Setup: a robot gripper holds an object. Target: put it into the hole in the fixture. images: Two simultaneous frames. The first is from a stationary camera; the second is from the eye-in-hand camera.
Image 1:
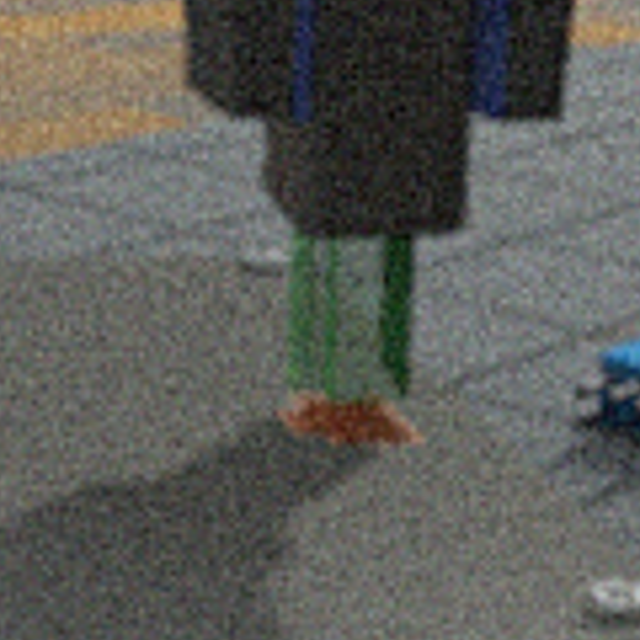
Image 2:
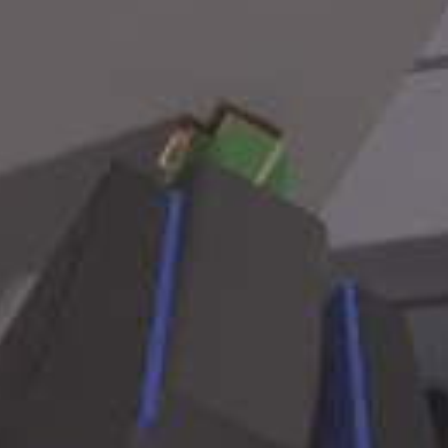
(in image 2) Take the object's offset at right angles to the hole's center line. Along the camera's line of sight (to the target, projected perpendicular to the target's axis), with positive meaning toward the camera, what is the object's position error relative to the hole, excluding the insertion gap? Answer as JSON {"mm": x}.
{"mm": 0.9}

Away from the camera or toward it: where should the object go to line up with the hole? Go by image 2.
Away from it

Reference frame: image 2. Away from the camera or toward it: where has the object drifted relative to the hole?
Toward it

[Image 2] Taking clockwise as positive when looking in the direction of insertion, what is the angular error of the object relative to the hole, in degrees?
4°

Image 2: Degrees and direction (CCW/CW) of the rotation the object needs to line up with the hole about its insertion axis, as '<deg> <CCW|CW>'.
4 CCW
